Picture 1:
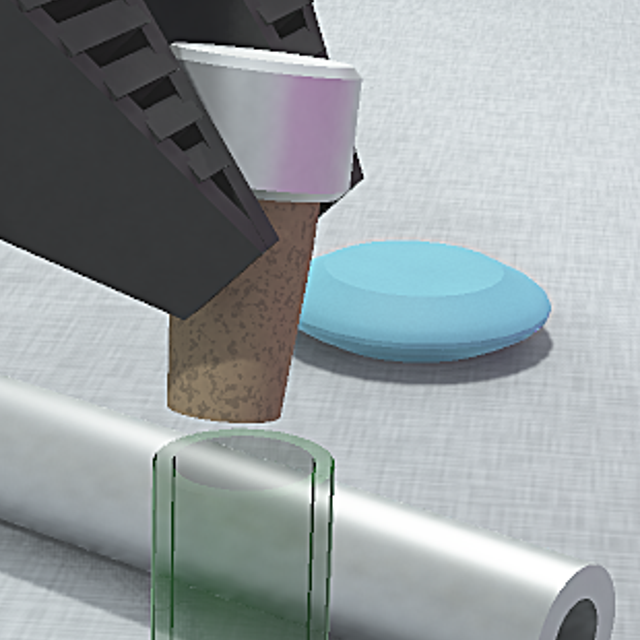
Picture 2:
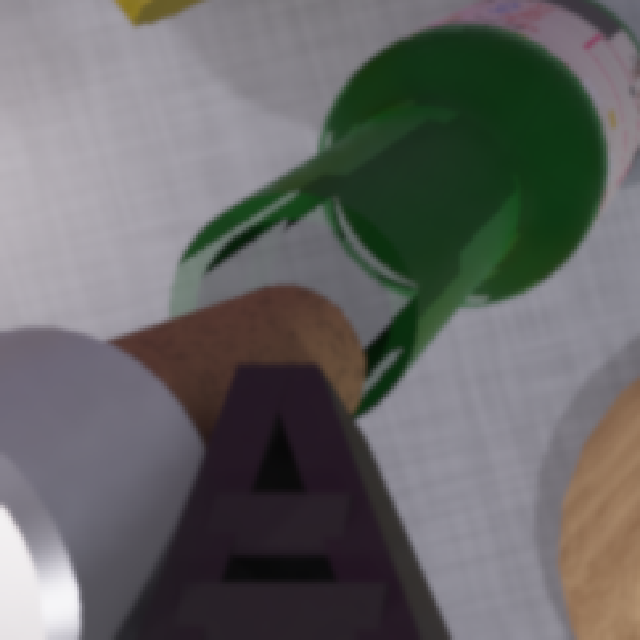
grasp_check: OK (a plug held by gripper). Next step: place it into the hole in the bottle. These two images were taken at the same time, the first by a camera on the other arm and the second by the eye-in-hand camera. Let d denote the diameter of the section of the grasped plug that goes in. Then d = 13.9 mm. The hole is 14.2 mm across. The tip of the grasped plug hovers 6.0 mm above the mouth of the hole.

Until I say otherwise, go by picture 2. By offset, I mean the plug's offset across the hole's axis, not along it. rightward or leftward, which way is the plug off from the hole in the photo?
rightward
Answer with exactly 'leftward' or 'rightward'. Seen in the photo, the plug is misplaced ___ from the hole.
rightward
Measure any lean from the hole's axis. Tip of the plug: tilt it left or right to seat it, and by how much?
Left by 11°
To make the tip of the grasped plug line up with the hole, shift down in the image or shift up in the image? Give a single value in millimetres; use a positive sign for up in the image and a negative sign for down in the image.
+1.5
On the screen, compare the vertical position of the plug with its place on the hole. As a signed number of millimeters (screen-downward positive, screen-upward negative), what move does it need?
-1.5 mm
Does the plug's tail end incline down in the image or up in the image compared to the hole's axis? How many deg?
Up, 1 deg
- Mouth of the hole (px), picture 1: (244, 462)
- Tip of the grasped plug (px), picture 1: (223, 410)
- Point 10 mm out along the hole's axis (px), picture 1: (246, 369)
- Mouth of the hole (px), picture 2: (293, 314)
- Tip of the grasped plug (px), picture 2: (290, 363)
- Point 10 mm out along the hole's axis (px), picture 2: (240, 361)
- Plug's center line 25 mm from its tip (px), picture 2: (34, 514)
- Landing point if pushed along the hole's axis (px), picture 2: (320, 334)
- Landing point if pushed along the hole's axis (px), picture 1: (222, 466)
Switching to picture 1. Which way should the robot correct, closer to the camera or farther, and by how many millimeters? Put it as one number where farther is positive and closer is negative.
+1.2 mm
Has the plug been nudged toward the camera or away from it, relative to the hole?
Toward it
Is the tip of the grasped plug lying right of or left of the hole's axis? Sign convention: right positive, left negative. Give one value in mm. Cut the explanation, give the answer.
-2.1
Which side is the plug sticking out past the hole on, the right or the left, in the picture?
left
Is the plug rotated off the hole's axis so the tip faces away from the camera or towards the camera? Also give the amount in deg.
Towards, 10 deg
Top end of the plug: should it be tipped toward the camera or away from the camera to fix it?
toward
